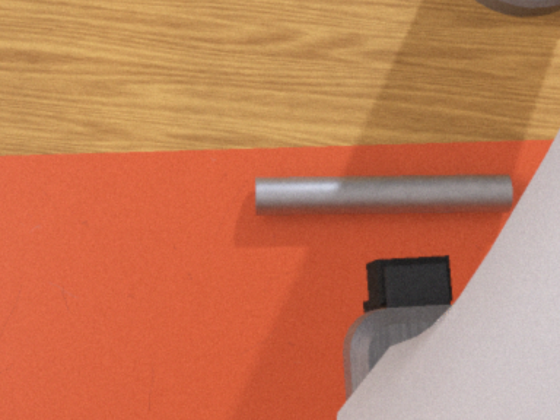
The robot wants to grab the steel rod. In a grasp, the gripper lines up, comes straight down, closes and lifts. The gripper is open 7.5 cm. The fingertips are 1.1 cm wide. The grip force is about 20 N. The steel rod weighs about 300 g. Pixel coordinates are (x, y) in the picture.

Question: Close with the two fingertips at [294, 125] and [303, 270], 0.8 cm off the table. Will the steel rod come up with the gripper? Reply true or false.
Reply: true
